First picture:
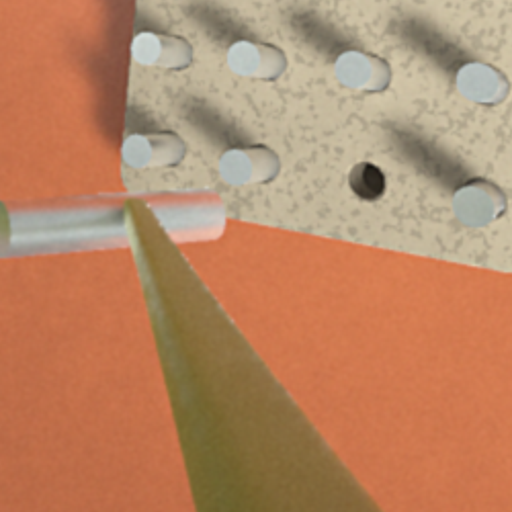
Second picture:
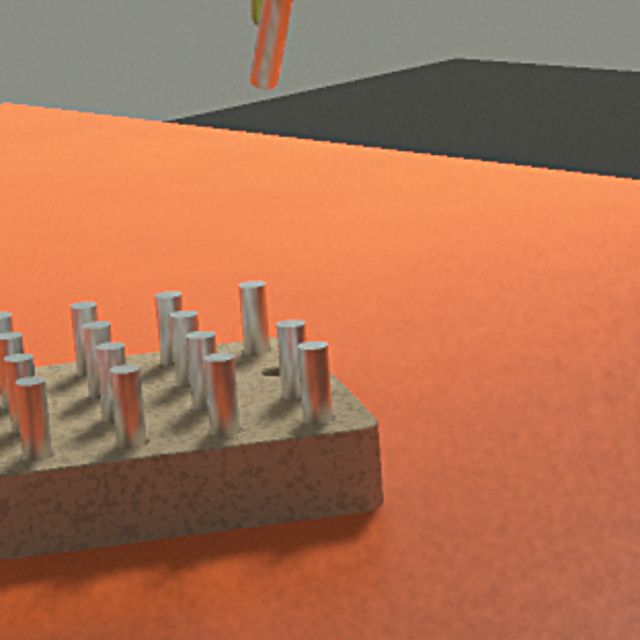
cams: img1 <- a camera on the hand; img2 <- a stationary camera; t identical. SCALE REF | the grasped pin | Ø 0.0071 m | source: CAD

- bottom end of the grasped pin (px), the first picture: (210, 213)
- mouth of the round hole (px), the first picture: (365, 180)
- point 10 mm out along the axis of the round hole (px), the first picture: (355, 183)
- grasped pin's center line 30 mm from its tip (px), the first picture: (22, 227)
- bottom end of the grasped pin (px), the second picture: (263, 80)
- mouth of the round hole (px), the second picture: (276, 371)
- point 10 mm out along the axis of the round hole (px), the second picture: (273, 333)
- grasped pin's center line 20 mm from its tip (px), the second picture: (274, 16)
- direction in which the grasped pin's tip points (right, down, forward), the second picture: [-0.05, 0.71, 0.70]
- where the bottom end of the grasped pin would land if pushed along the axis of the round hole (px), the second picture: (286, 377)
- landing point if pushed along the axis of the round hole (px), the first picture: (334, 181)

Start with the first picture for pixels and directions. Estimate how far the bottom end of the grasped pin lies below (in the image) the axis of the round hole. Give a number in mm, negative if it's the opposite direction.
+0.4

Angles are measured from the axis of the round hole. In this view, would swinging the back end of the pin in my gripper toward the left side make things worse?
Yes

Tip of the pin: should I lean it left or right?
Left.

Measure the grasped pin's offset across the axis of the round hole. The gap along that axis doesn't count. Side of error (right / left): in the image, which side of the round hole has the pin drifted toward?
Left

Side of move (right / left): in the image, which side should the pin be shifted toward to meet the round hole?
Right

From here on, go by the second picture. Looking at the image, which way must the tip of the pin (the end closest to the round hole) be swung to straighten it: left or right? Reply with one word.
right
